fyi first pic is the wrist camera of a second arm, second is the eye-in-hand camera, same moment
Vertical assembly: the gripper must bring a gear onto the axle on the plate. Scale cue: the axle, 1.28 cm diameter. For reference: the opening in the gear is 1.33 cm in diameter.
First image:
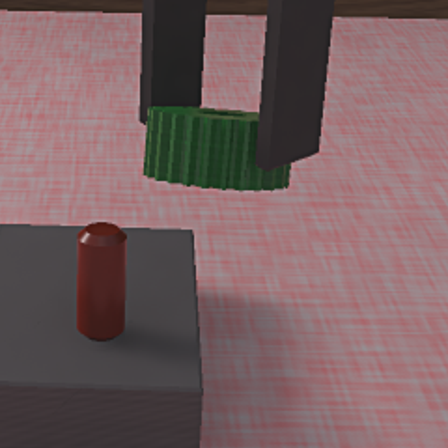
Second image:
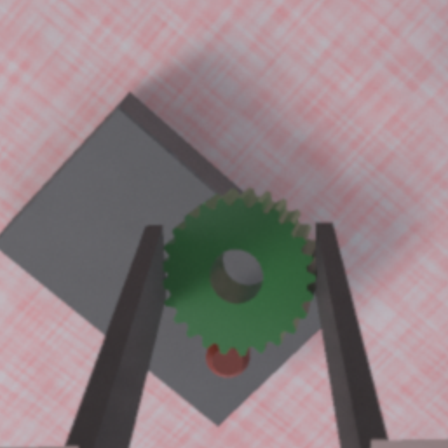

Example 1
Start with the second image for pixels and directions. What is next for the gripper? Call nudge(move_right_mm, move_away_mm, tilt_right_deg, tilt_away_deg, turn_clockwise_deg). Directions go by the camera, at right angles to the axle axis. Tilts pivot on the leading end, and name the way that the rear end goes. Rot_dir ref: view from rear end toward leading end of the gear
nudge(-4.1, 34.8, 9, 11, 0)
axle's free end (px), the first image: (102,229)
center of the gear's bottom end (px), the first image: (215,179)
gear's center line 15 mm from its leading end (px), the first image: (220,123)
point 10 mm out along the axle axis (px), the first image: (102,192)
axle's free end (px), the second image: (227,361)
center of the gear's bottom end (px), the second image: (247,260)
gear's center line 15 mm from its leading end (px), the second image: (237,274)
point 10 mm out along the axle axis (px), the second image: (226,382)
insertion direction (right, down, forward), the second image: [-0.01, -0.22, 0.98]
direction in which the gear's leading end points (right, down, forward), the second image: [0.14, -0.01, 0.99]
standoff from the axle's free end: 6.7 mm
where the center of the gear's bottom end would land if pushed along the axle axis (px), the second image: (247,249)
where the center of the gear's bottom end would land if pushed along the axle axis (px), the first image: (214,203)
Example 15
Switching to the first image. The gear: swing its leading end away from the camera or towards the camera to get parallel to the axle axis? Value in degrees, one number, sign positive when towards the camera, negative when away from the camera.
-14
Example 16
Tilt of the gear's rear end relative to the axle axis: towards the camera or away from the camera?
away
